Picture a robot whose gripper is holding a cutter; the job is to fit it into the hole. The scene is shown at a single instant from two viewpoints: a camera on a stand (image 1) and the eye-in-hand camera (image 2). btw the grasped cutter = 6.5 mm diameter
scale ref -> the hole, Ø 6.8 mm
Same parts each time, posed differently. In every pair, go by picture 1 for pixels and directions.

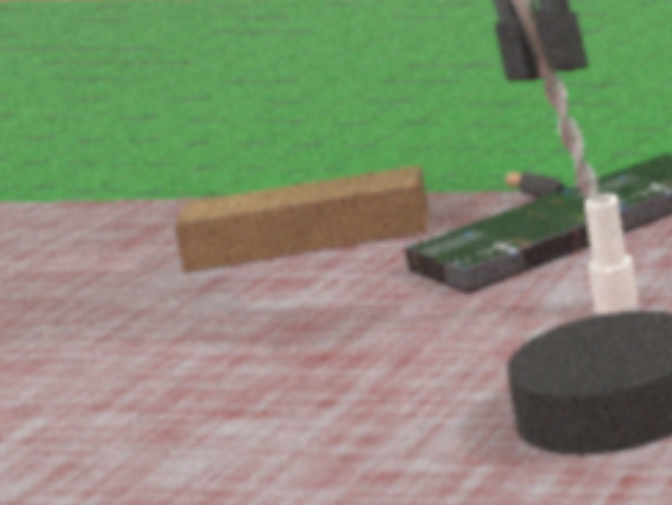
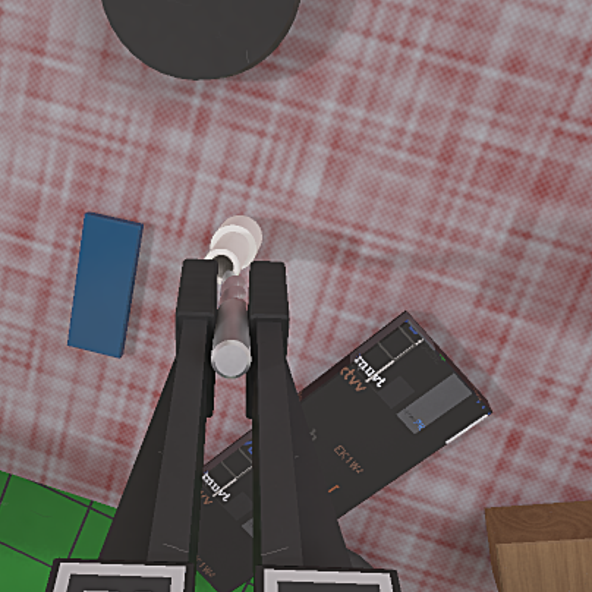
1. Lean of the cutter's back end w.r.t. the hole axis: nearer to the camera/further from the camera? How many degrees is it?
nearer, 6°
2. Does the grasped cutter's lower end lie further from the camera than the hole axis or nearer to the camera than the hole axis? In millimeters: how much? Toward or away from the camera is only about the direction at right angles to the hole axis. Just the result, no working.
further, 4 mm
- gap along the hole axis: 0 mm

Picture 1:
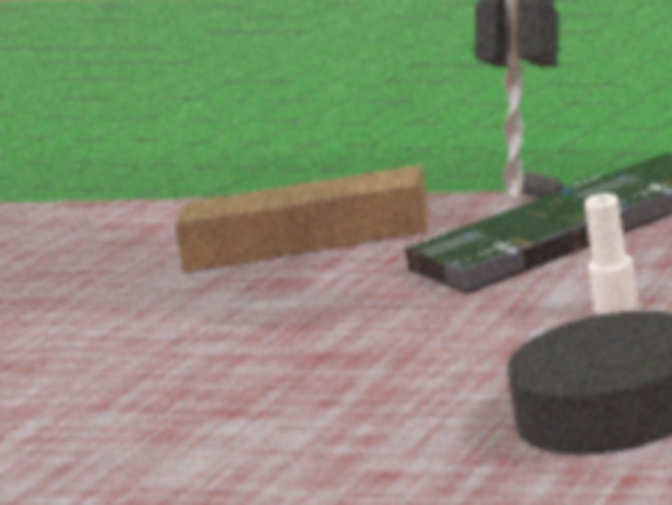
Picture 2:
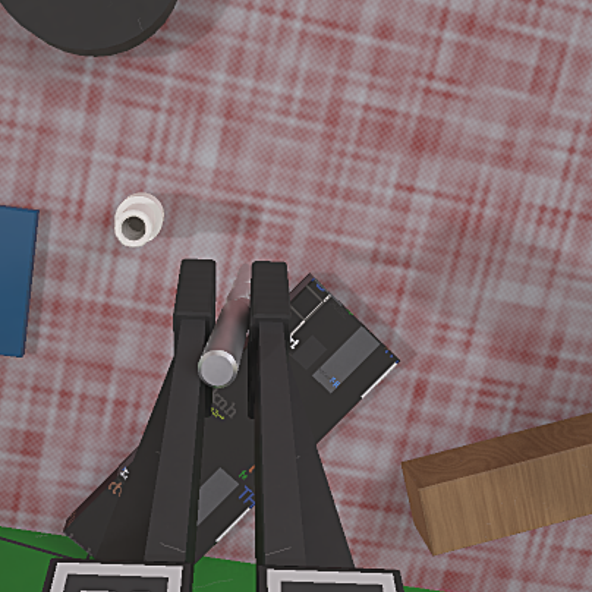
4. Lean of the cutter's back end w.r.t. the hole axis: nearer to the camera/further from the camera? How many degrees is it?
nearer, 2°
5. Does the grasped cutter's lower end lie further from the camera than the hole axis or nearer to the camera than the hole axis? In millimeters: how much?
further, 20 mm
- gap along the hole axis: 1 mm

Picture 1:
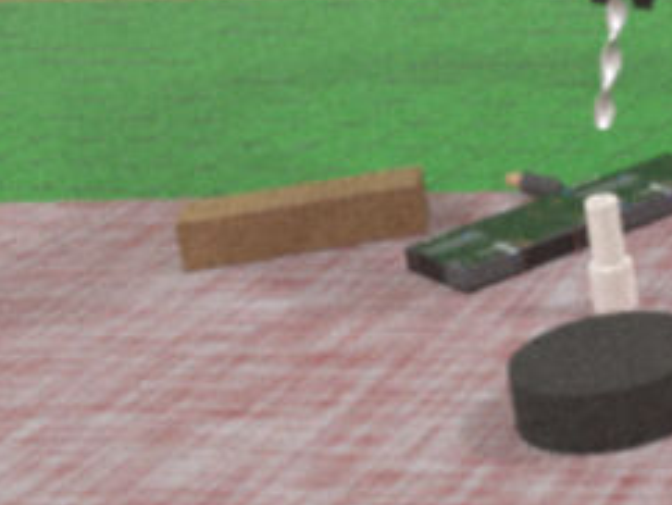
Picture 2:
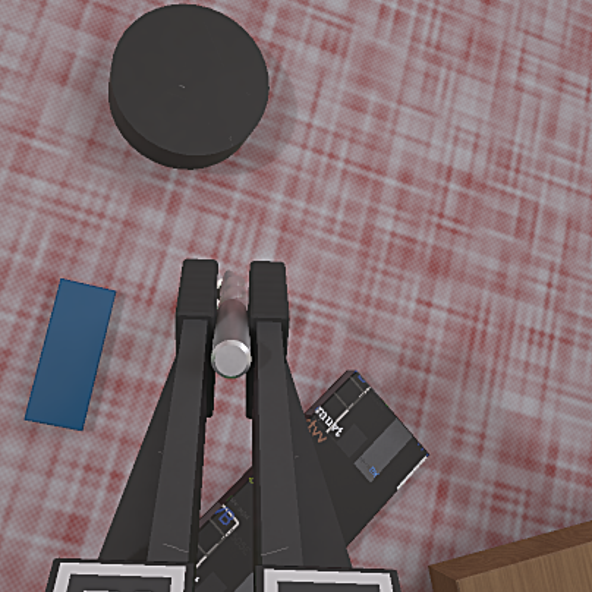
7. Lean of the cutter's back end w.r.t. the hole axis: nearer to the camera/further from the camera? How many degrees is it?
further, 15°
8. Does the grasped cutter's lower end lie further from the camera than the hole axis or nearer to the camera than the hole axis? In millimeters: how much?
nearer, 2 mm
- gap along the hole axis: 25 mm

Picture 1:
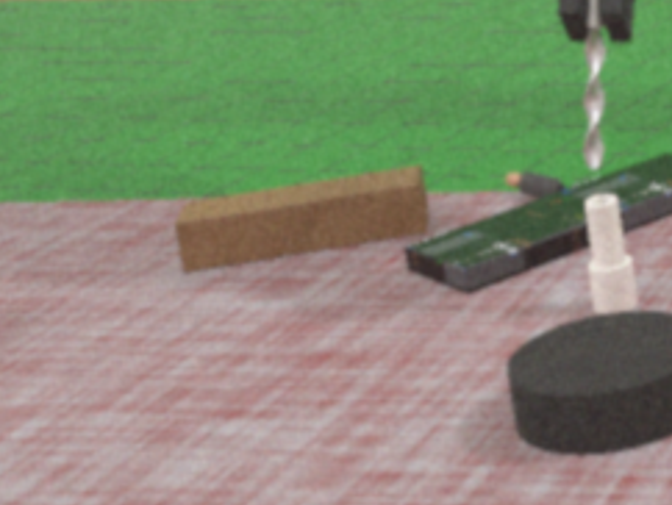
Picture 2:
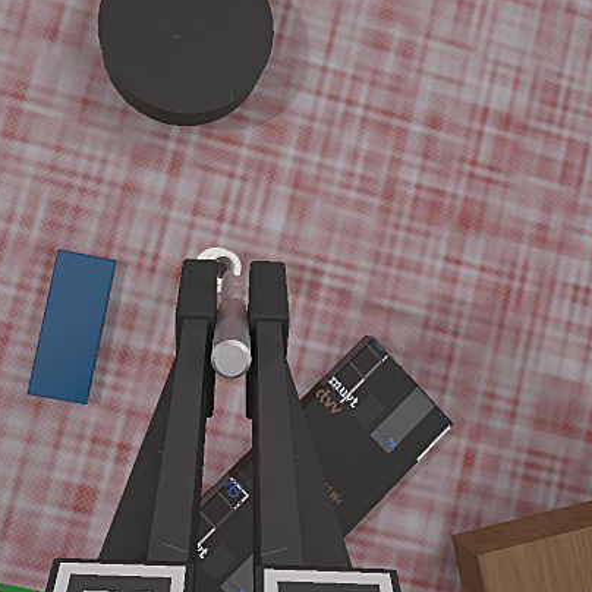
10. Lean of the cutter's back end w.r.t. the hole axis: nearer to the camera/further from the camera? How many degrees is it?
further, 9°
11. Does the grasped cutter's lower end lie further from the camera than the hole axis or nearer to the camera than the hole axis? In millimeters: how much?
further, 4 mm
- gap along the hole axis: 10 mm
